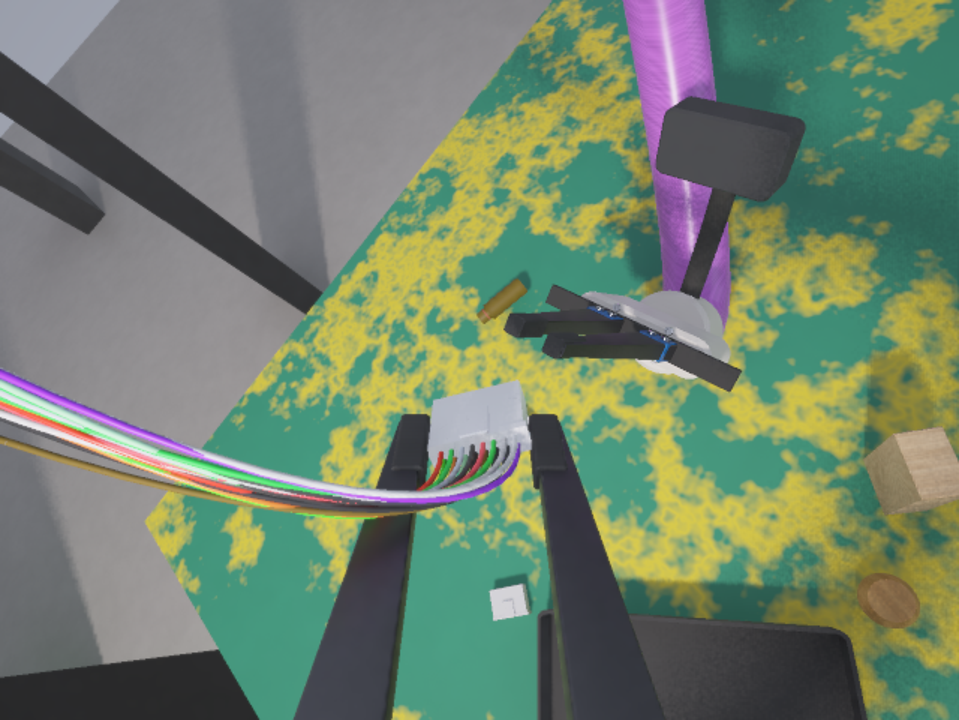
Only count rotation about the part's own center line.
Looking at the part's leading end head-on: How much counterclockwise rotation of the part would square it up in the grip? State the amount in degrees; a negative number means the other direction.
+17

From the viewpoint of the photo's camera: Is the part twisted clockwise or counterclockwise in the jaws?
counterclockwise

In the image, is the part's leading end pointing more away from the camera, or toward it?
away

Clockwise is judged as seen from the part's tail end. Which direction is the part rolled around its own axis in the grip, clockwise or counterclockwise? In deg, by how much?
17° counterclockwise

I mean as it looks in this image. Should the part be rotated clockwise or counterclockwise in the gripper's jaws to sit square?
clockwise
